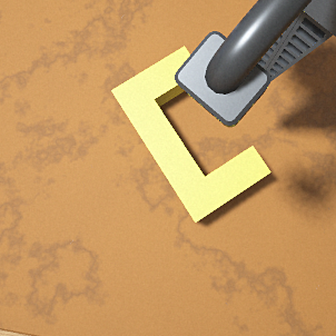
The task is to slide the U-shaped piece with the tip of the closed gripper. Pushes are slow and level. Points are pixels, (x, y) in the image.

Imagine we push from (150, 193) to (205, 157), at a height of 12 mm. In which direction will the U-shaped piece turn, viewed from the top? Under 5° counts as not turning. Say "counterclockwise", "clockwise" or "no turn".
counterclockwise
